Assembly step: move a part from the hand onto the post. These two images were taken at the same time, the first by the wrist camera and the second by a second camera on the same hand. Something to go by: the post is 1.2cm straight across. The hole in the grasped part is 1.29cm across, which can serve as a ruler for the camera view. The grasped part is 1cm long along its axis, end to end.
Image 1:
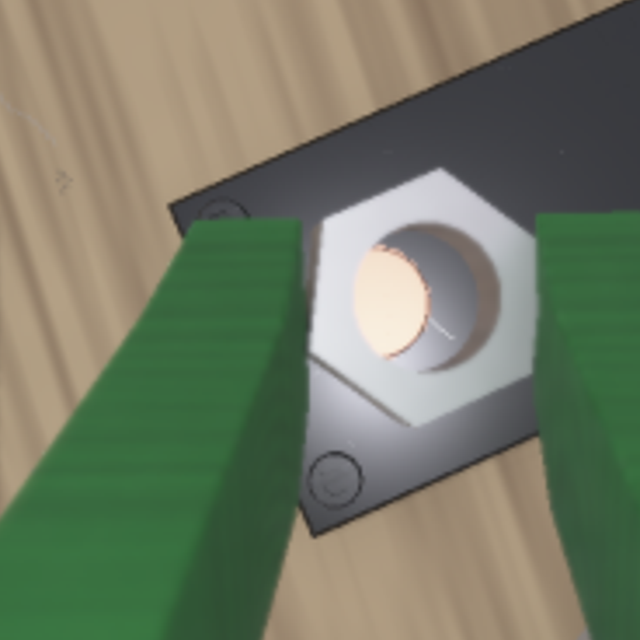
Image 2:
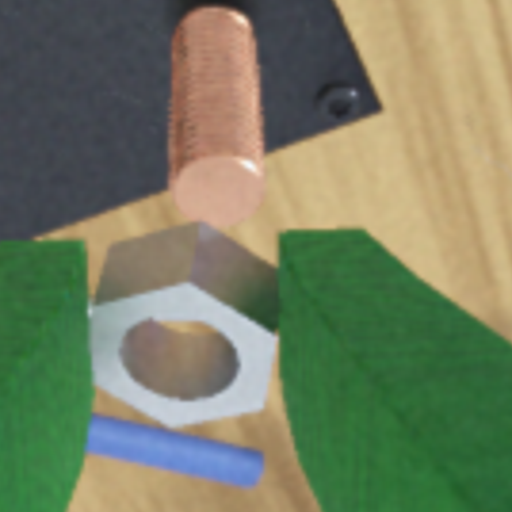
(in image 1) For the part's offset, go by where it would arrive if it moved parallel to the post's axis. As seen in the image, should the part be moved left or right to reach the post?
Left
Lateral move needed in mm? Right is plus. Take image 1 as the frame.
-3.3 mm
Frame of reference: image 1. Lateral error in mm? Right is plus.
3.3 mm
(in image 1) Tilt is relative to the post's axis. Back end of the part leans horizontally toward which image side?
Right
